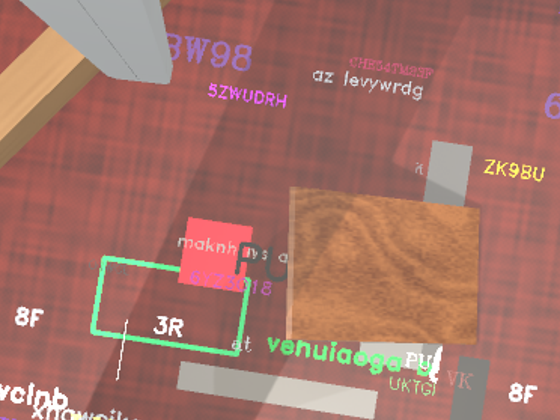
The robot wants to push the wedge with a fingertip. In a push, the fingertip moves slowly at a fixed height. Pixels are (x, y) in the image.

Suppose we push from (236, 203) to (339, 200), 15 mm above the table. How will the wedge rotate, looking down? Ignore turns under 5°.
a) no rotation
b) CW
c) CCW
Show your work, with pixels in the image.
In the image, it goes mostly right.
The center of mass is at (363, 271).
The push's line passes above the center of mass.
Pushing right, above the center of mass, turns it clockwise.
Answer: b
